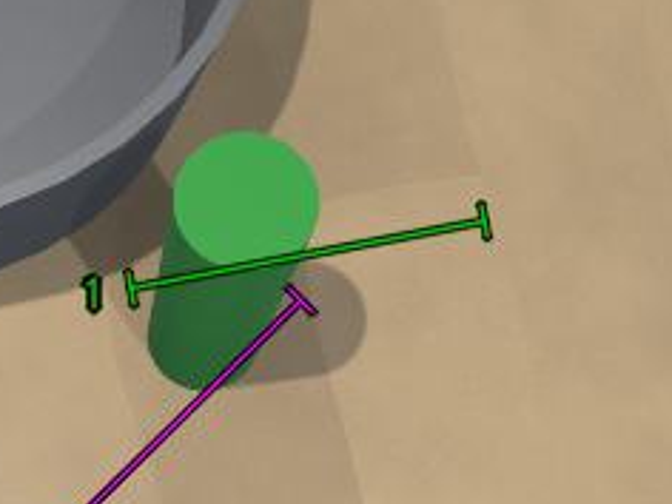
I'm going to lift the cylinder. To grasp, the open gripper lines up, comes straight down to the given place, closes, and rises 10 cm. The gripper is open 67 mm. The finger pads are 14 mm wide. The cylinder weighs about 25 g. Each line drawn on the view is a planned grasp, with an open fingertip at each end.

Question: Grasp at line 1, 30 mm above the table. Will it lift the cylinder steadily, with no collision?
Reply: Yes
